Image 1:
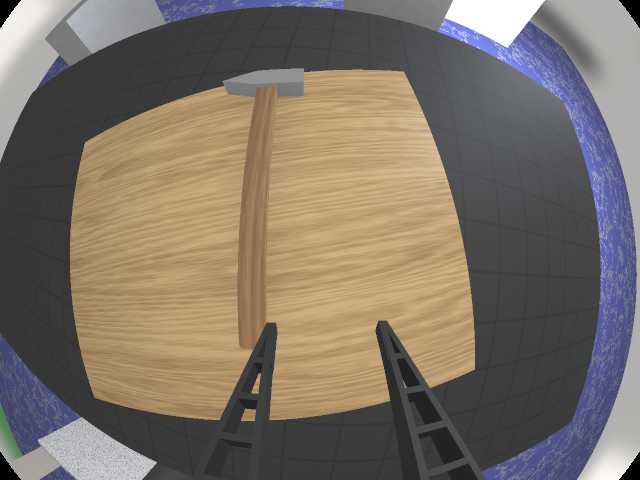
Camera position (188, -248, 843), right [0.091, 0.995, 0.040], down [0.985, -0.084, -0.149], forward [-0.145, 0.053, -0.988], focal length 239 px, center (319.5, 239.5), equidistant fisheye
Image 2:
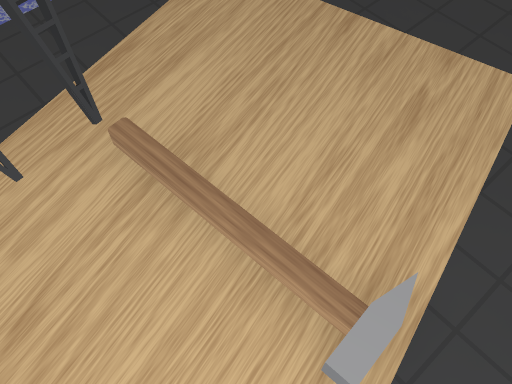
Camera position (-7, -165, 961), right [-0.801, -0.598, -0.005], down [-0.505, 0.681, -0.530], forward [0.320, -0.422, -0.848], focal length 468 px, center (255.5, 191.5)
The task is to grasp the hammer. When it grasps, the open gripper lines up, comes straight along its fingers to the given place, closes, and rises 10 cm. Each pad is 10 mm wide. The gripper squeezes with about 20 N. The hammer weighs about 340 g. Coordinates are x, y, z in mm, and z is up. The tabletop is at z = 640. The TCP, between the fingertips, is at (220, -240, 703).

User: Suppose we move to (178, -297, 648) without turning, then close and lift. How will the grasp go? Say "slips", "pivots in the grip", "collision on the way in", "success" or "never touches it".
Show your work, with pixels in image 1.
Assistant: Open fingertips: (217, 267) and (285, 268)
Their height above the table: 8 mm
Way in: clear.
The fingers overlap it by 16 mm from their tips.
Width at the pads: 20 mm
Once gripped, the pads press on it head-on.
Weight: about 340 g
Center of mass: (268, 97)
That's more twist than the pads can resist.
Answer: pivots in the grip

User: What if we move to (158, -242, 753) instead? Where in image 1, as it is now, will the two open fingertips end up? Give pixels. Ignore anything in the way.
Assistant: (243, 198) and (390, 199)

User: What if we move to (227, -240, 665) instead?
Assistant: (284, 325) and (363, 324)
